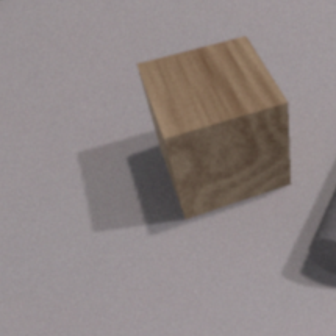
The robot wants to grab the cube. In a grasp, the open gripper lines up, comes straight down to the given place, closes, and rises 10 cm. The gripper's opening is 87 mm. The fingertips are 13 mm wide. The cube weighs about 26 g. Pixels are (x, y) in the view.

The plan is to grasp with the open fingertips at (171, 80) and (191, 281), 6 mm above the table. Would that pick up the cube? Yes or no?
Yes
